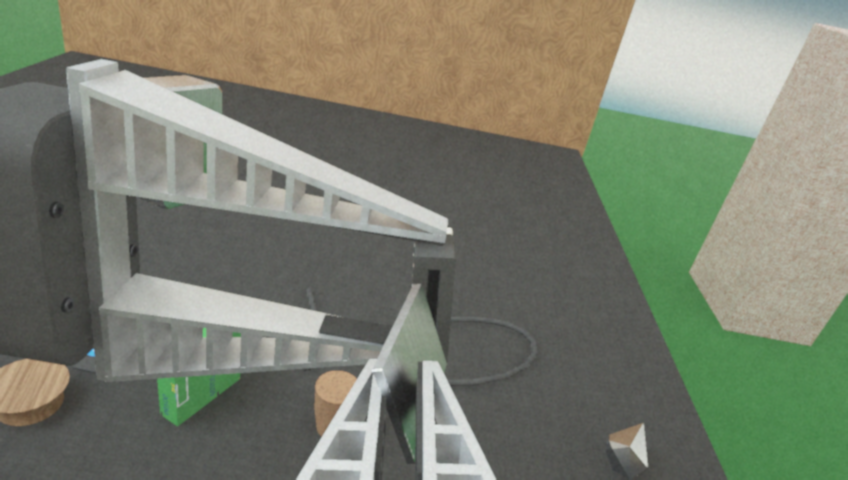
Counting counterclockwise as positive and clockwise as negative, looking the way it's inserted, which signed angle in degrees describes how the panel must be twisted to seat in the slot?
-19°
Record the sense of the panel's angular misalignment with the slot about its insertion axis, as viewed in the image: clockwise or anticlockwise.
anticlockwise
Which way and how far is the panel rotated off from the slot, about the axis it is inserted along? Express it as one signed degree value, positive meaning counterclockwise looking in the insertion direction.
+19°
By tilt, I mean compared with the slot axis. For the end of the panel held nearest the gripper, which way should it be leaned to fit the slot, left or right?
right
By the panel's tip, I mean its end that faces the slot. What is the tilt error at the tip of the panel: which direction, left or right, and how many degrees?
Right, 13°
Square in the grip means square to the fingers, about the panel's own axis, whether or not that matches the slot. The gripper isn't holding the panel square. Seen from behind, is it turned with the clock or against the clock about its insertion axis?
It's turned against the clock.
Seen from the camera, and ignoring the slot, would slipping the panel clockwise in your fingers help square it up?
Yes
